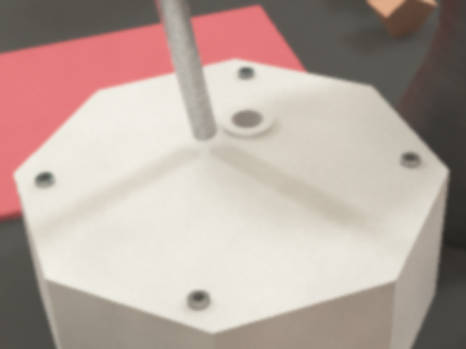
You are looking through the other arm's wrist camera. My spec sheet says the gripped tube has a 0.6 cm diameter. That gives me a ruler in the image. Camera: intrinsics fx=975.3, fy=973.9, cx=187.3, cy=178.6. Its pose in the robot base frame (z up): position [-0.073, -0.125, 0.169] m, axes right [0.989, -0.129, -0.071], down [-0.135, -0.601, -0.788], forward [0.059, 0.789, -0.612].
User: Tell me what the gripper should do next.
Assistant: Tilt the gripped tube's back end 7 deg right and 13 deg away from the camera, pivoting on its bottom. Shift the gripped tube 10.0 mm right and 7.4 mm away from the camera. Then slide it straight in.
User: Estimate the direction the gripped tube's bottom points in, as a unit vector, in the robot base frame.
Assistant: [0.14, 0.20, -0.97]
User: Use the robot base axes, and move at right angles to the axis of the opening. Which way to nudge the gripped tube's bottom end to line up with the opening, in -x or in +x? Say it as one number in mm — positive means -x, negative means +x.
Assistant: -10.9
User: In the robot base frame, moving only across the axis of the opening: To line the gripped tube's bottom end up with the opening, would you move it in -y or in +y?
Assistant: +y
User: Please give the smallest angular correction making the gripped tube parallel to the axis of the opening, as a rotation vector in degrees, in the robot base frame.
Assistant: [-12, 8, 0]
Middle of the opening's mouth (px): (247, 118)
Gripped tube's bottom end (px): (204, 131)
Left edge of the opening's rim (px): (231, 119)
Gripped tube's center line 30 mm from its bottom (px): (179, 34)
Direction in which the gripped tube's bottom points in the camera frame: [0.18, 0.62, 0.76]
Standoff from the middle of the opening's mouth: 2.4 mm
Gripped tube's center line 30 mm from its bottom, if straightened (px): (195, 13)
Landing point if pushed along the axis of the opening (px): (205, 139)
